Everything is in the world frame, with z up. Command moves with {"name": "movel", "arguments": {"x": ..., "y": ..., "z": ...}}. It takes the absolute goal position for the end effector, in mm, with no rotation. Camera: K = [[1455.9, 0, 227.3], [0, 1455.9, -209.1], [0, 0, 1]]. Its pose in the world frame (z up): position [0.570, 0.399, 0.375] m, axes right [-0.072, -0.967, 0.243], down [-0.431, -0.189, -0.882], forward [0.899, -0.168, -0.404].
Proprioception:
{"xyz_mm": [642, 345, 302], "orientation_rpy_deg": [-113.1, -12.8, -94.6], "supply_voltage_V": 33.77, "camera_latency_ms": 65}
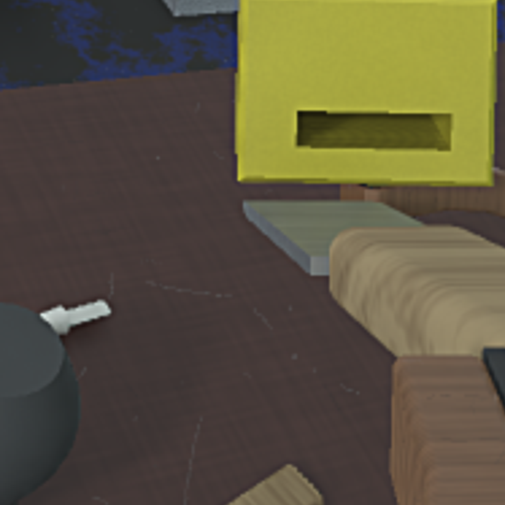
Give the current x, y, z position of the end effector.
[642, 345, 302]

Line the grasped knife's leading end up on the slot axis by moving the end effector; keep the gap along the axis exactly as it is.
{"name": "movel", "arguments": {"x": 646, "y": 337, "z": 315}}

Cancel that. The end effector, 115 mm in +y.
{"name": "movel", "arguments": {"x": 642, "y": 460, "z": 302}}
